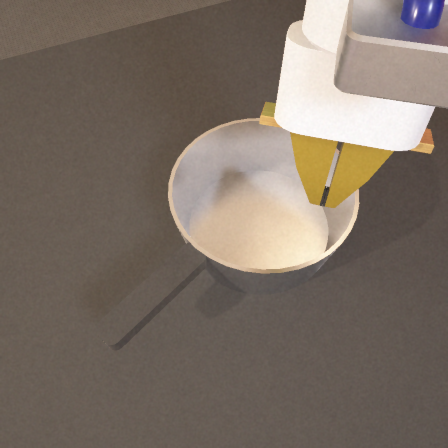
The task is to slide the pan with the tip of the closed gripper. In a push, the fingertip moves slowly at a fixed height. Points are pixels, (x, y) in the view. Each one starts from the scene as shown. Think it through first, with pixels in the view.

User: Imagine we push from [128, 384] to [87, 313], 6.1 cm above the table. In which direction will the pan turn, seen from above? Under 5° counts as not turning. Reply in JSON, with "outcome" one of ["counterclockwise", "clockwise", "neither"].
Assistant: Center of mass: [256, 216]
Looking along the push, its line passes 17.0 cm left of the center of mass.
Pushing on the left turns it clockwise.
Answer: {"outcome": "clockwise"}

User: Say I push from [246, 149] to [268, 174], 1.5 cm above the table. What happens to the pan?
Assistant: Center of mass: [256, 216]
Looking along the push, its line passes 4.3 cm left of the center of mass.
Pushing on the left turns it clockwise.
Answer: It slides, and turns clockwise by about 10° (seen from above).
